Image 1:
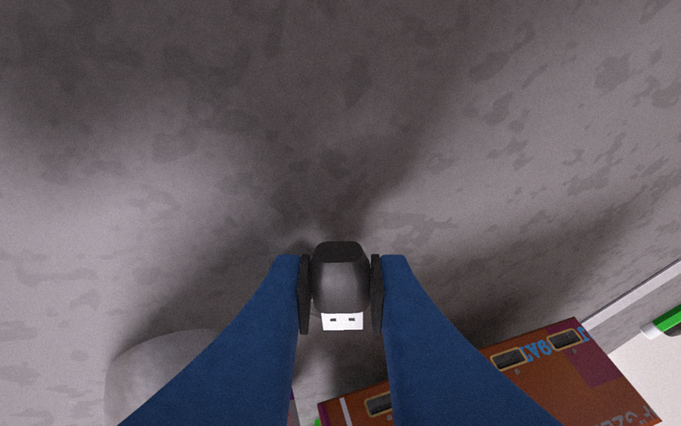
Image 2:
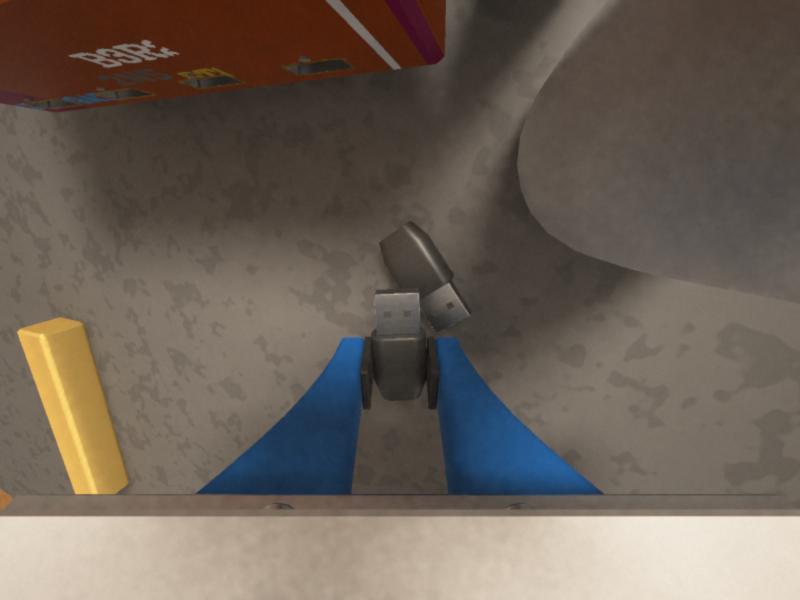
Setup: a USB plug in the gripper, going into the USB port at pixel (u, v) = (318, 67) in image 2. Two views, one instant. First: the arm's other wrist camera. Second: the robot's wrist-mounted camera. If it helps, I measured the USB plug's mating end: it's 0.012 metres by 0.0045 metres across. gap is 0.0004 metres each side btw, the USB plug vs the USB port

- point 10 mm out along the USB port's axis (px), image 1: [385, 393]
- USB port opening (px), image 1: [383, 403]
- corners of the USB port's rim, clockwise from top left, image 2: [284, 66], [340, 58], [352, 67], [298, 74]
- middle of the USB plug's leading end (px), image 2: [396, 291]
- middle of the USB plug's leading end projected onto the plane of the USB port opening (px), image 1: [344, 385]
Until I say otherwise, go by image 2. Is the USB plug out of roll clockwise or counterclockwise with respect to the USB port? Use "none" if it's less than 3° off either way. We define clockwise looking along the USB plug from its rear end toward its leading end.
clockwise
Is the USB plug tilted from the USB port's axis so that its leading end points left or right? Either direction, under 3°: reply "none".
none
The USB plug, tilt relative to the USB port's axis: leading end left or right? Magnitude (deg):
2° left
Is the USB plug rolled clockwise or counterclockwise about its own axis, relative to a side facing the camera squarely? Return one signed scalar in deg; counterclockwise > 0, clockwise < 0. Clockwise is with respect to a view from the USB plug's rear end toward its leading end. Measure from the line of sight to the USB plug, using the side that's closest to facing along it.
+1
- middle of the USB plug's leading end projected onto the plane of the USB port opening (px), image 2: [392, 76]
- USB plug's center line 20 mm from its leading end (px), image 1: [340, 283]
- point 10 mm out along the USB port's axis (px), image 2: [322, 121]
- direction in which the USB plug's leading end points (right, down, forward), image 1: [0.04, 0.73, 0.68]
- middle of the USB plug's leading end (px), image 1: [343, 323]
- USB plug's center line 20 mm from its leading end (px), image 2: [399, 356]
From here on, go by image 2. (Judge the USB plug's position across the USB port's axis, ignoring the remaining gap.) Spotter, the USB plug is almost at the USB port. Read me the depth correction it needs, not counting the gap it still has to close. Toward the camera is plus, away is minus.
+5 mm
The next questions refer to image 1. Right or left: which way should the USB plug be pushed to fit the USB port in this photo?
It should be pushed to the right.
